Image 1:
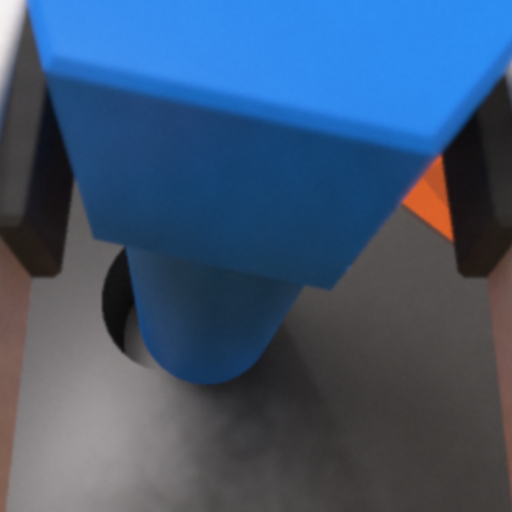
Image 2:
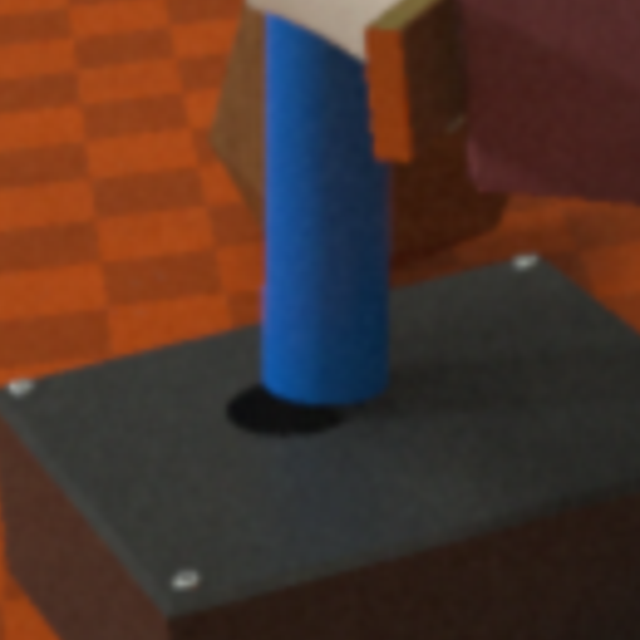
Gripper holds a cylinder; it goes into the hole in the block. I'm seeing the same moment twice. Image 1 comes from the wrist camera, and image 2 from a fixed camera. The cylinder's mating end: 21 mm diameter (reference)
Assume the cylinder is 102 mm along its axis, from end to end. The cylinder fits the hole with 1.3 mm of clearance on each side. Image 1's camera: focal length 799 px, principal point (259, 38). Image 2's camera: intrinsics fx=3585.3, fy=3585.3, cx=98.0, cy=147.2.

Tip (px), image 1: (207, 311)
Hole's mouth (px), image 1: (175, 293)
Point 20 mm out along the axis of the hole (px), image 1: (162, 252)
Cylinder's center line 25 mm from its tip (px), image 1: (214, 271)
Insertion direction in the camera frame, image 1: [0.00, 0.55, 0.83]
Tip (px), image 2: (326, 380)
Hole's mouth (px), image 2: (295, 405)
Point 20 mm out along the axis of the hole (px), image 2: (284, 297)
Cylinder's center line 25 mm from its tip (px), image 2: (327, 241)
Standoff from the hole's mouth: 2.7 mm
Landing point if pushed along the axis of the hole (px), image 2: (327, 395)
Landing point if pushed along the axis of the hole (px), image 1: (207, 315)

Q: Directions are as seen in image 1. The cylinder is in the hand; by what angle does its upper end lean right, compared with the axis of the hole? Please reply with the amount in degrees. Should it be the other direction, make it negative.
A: 4

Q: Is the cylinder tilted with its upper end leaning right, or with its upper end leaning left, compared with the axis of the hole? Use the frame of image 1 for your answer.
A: Right

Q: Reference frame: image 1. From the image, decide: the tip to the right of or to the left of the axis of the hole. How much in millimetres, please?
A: Right, 4.1 mm

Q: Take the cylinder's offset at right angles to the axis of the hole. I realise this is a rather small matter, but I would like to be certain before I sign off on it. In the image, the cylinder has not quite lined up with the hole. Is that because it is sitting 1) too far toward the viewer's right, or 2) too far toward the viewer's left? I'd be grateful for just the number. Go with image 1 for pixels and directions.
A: 1

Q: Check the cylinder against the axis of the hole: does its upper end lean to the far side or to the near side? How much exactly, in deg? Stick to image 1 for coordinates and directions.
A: Near side, 5°

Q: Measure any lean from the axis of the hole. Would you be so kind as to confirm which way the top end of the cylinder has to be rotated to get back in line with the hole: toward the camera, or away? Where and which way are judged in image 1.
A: Away

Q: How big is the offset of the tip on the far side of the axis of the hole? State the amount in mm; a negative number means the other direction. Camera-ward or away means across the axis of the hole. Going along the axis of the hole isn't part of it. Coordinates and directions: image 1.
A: -4.9

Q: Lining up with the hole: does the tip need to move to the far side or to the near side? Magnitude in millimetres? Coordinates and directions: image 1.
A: Far side, 4.9 mm

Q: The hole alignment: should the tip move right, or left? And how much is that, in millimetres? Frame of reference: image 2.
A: Left, 5.6 mm

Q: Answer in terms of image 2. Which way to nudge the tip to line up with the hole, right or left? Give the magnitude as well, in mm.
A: Left, 5.6 mm
